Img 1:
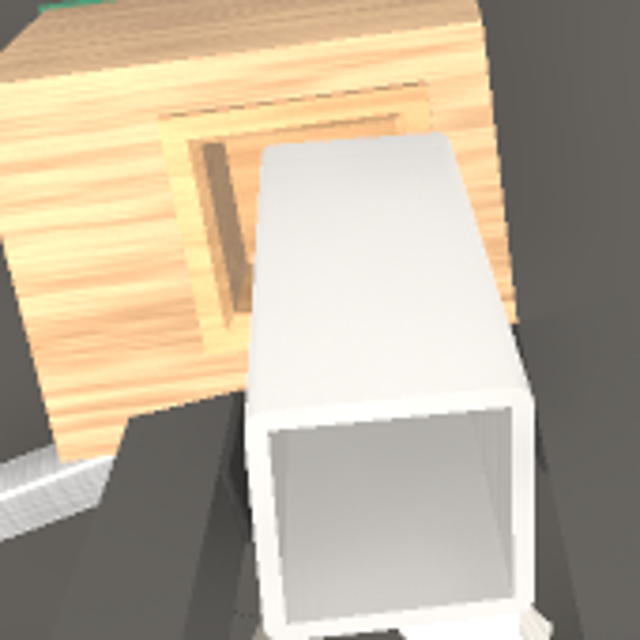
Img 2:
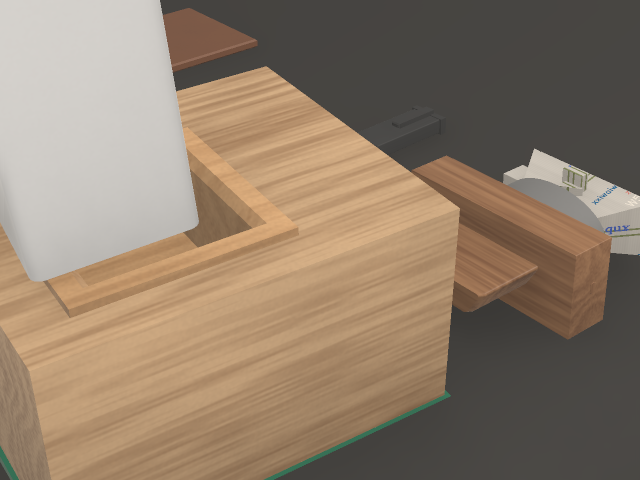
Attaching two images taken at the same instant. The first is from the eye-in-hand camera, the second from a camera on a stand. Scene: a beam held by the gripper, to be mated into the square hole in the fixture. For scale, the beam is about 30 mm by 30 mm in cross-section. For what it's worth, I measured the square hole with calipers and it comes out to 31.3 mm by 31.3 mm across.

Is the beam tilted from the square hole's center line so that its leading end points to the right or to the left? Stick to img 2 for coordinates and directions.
Right
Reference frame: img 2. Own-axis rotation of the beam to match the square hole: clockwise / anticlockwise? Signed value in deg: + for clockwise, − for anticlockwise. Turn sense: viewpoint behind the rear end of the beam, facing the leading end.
-5
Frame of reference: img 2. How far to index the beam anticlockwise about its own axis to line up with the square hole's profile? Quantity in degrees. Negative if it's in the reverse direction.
5
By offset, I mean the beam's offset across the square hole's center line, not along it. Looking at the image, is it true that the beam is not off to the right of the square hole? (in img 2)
Yes
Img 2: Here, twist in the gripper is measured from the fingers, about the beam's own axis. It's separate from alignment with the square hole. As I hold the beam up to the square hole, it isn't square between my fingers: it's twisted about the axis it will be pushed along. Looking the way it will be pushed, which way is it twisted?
Clockwise
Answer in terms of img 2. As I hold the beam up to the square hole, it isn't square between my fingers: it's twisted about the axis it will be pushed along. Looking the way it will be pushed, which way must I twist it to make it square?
Counterclockwise
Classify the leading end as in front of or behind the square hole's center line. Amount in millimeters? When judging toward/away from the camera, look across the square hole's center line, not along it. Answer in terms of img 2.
In front, 3 mm
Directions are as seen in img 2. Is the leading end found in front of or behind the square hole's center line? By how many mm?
In front, 3 mm
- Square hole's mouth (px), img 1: x=312, y=224
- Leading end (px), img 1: x=360, y=223
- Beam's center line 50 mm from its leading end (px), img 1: x=383, y=414
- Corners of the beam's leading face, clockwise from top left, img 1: x=259, y=145, x=450, y=131, x=455, y=296, x=274, y=312
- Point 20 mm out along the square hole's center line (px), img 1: x=303, y=284
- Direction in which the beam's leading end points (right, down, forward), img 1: [-0.12, -0.32, 0.94]
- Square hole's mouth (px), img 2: x=135, y=207
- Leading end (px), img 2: x=92, y=212
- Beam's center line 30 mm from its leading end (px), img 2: x=54, y=58
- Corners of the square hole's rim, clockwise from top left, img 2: x=21, y=193, x=174, y=147, x=253, y=221, x=88, y=279
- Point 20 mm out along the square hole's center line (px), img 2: x=123, y=108
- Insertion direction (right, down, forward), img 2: [0.00, 0.82, 0.57]
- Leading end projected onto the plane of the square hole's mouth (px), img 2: x=93, y=220
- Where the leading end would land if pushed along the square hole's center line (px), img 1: x=361, y=218
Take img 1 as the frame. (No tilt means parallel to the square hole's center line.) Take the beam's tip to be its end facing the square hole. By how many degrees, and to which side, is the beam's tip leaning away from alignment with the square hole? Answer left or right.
4 degrees, left
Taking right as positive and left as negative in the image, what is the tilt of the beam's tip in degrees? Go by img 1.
-4°
